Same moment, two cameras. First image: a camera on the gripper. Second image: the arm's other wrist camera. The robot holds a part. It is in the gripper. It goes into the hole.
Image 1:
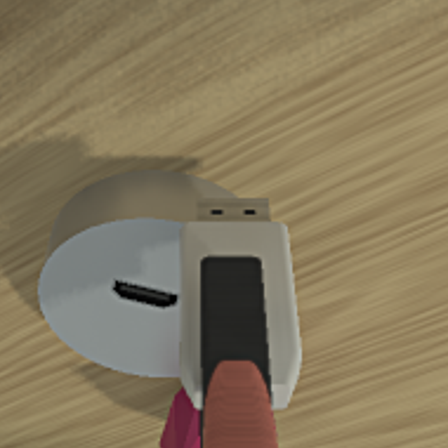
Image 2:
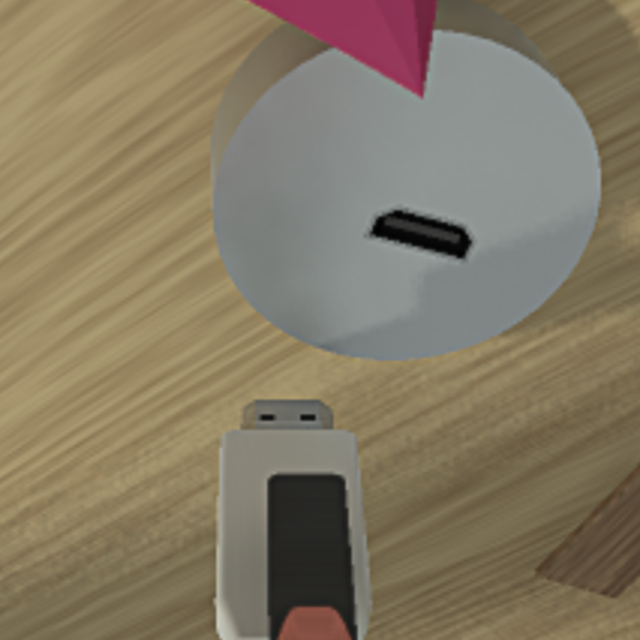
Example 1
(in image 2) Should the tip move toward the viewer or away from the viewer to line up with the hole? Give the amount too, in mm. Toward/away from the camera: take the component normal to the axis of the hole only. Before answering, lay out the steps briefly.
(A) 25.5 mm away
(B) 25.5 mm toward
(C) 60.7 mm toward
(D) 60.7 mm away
Image 2: tip at [286, 409], hole at [423, 232]
Image 1: tip at [232, 206], hole at [144, 295]
Let g be the gap along the axis, d the offset away from image 2's camera, and s the offset to the right in image 2
s ≈ -24.8 mm
In image 2 it looks 19.4 mm out along the axis: 0.57 g + 0.81 d + 0.12 s = 19.4
In image 1 it looks -19.6 mm out along the axis: 0.74 g - 0.63 d + 0.23 s = -19.6
Solving: g = 3.0 mm, d = 25.5 mm
=> B
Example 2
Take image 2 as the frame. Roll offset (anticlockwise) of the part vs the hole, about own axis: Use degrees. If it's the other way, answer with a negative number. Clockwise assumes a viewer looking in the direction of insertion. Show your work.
Across its tip, its midline runs from [241, 409] to [332, 409]
Matched to the hole, that would run from [243, 400] to [329, 419]
So it's rolled about 16° anticlockwise
=> 16
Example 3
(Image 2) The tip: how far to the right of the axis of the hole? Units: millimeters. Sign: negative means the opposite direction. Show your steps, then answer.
Tip at [286, 409], hole at [423, 232]
Gap along the axis ≈ 3.0 mm
Pushed straight in, it lands at [285, 396]
Its miss has a component of 168.8 px to the left
Scale that way ≈ 6.79 px/mm
Offset = 168.8 / 6.79 = 24.9 mm
=> -24.9
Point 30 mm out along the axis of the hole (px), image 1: [131, 403]
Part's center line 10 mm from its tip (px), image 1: [234, 241]
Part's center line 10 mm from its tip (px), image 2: [288, 454]
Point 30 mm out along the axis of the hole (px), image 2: [468, 372]
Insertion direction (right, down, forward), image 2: [-0.06, -0.78, 0.62]
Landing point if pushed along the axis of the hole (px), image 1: [232, 196]
